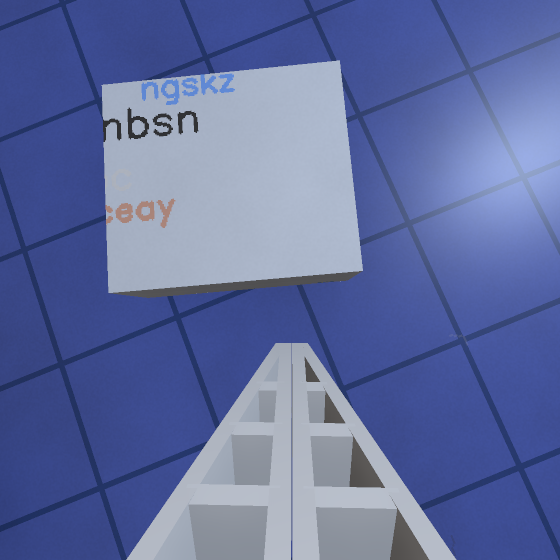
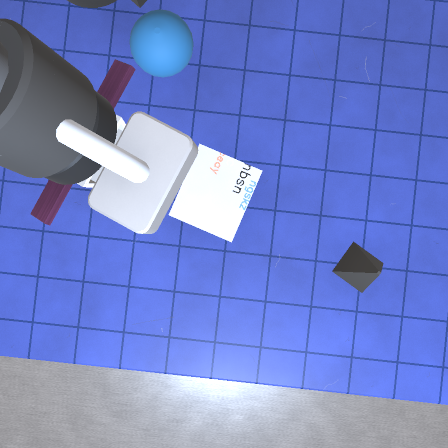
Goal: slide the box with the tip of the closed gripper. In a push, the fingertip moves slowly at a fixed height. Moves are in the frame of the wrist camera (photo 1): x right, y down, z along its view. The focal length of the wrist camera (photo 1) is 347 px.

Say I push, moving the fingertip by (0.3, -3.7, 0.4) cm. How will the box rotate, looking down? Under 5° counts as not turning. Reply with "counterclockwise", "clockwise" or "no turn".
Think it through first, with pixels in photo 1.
The push goes from (291, 368) to (300, 235).
In photo 1, it goes mostly up.
The center of mass is at (234, 190).
The push's line passes right of the center of mass.
Pushing up, right of the center of mass, turns it counterclockwise.
Answer: counterclockwise
